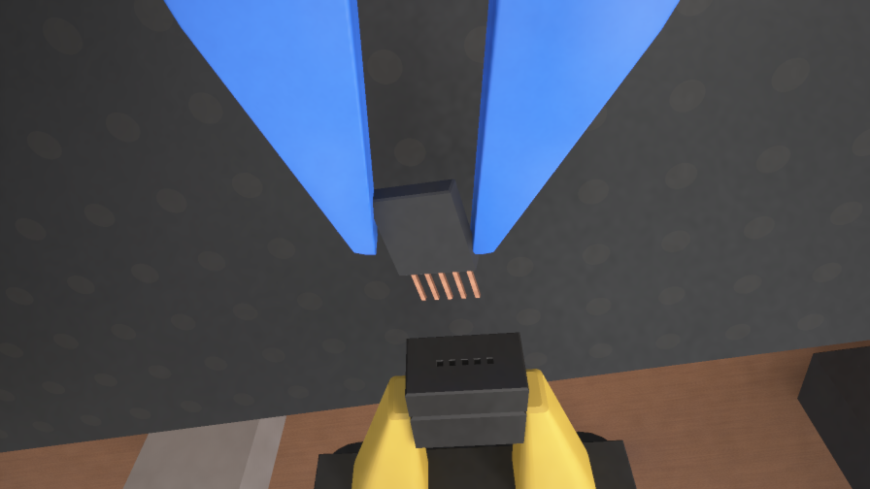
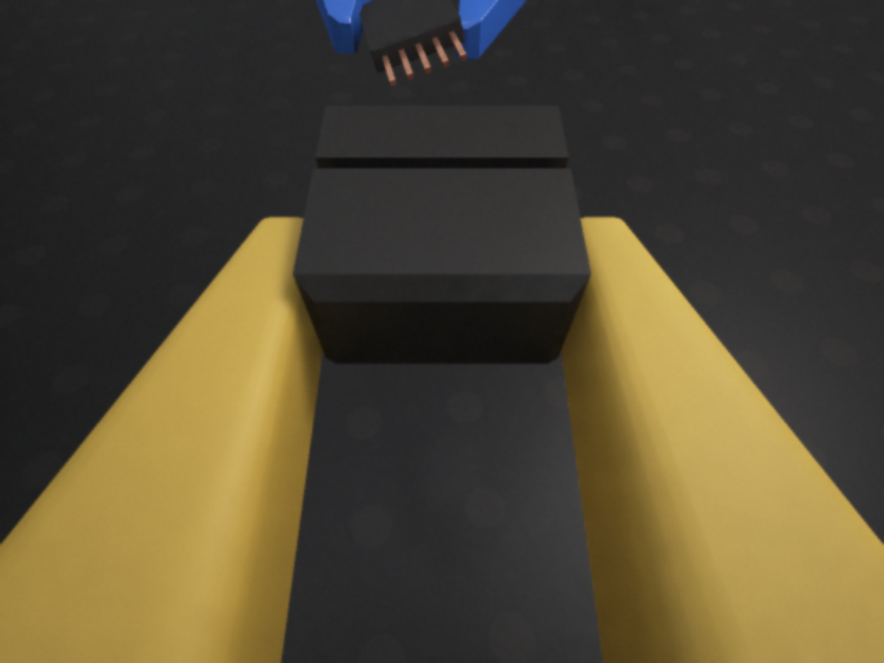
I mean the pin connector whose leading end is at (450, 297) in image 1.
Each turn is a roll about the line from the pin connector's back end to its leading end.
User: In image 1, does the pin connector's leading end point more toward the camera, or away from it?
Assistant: away

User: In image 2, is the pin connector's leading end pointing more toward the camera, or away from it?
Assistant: toward

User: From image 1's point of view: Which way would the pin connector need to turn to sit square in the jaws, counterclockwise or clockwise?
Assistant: counterclockwise
